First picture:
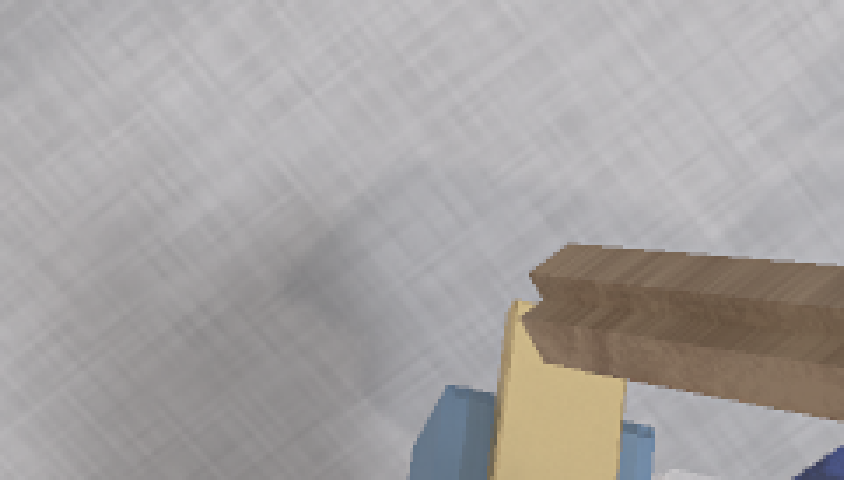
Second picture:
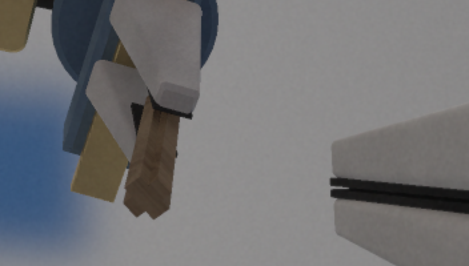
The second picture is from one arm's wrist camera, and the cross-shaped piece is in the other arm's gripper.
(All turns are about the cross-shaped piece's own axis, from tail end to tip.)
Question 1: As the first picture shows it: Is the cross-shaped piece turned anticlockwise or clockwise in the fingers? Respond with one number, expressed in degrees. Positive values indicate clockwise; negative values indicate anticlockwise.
-31
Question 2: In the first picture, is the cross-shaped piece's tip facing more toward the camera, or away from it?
Away
